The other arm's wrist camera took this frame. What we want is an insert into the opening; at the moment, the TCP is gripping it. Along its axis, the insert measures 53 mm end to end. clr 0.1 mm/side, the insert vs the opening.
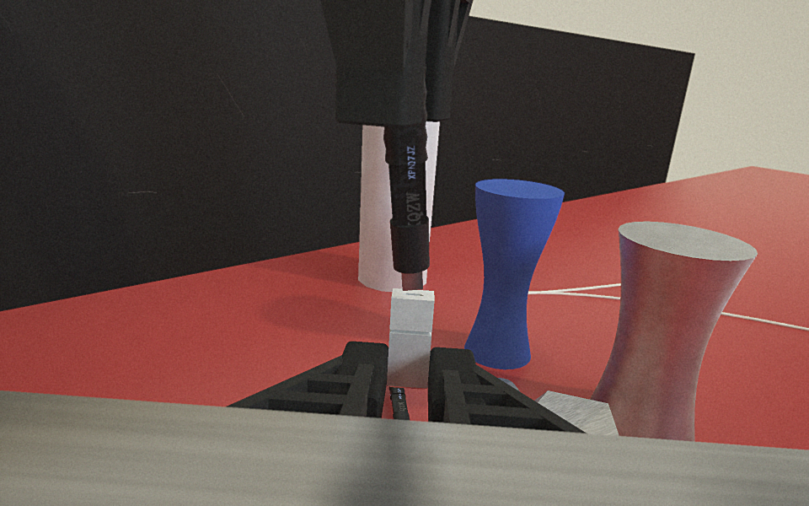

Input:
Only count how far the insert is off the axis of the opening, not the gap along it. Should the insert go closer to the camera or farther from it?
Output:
Farther

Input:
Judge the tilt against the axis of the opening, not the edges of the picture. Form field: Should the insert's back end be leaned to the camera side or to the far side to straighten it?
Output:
The back end should be leaned 22° to the far side.

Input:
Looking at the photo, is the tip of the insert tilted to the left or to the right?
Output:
To the right.
